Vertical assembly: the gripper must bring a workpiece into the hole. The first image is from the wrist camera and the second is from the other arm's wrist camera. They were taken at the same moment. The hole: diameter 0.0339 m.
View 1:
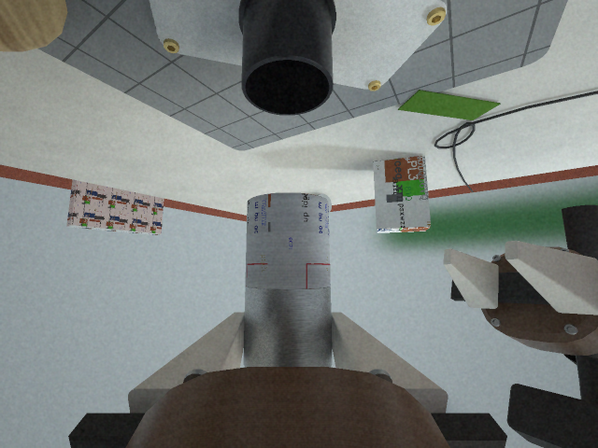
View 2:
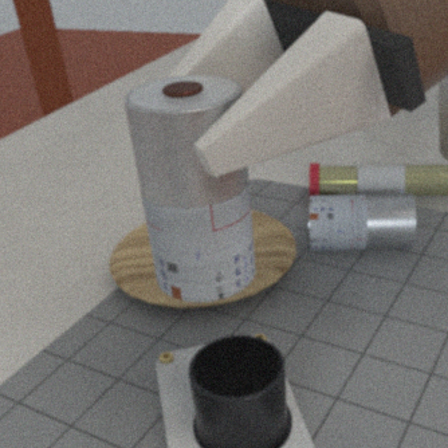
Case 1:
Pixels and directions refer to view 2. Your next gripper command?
Shift the workpiece 7 mm right and 3 mm farther from the camera. Then slide it straight in.
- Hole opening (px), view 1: (287, 91)
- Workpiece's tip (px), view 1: (287, 202)
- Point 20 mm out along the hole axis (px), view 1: (287, 137)
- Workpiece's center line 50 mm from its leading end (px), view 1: (287, 330)
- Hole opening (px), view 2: (236, 365)
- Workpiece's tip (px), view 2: (206, 273)
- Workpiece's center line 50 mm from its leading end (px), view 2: (187, 129)
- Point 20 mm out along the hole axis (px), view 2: (232, 324)
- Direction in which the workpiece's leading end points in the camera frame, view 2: [0.07, 0.82, 0.57]
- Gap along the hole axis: 45 mm
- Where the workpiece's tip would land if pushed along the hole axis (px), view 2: (219, 372)
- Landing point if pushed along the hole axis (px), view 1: (287, 102)
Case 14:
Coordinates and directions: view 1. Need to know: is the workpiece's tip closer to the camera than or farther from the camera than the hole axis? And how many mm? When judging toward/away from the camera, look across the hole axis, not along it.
Farther, 8 mm
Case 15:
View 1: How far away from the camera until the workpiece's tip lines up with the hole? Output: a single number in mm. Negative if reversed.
-8
